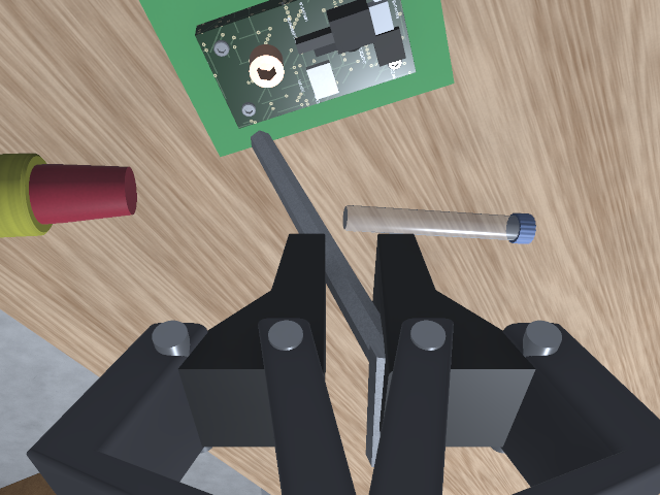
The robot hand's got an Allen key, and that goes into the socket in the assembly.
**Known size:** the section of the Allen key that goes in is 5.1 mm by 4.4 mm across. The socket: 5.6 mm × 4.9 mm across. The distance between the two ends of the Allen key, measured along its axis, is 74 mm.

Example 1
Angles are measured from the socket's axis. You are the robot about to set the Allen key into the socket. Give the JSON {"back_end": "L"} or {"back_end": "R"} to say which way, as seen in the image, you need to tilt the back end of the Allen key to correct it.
{"back_end": "L"}
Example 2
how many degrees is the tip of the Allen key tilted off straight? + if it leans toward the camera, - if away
-5°
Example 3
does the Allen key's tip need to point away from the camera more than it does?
no
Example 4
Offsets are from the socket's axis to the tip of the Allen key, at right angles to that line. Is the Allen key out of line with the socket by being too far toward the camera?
No
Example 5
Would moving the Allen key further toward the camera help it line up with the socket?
Yes
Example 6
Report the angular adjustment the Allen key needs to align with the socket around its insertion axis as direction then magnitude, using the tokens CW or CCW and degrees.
CCW 17
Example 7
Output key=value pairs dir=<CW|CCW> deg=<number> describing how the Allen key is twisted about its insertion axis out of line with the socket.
dir=CW deg=17
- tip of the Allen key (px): (259, 139)
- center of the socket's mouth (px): (266, 71)
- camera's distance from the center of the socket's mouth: 17.1 cm
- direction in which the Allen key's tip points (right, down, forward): [-0.34, -0.58, 0.74]
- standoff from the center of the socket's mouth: 33 mm
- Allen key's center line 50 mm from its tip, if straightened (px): (262, 294)
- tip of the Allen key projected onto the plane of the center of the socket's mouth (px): (258, 74)
